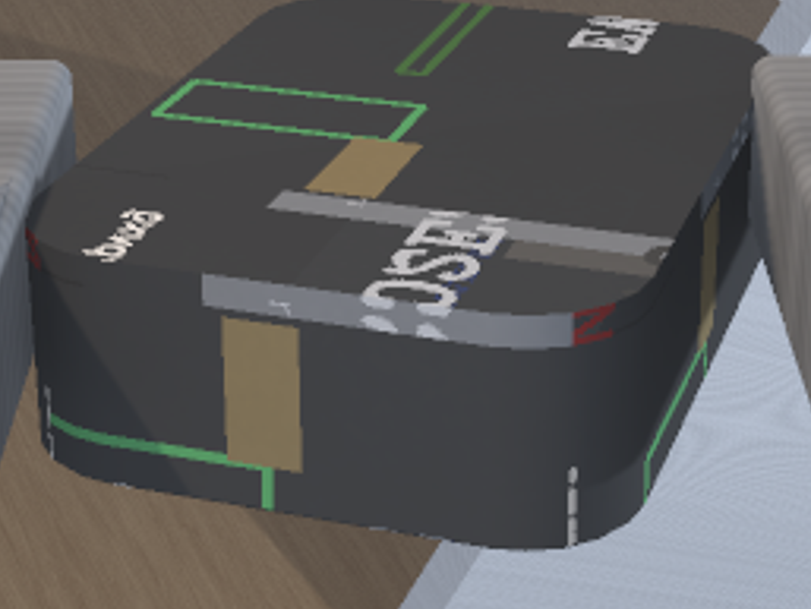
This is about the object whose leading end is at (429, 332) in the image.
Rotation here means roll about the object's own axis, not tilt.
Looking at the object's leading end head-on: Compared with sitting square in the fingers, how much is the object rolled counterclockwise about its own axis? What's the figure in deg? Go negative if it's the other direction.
18.5
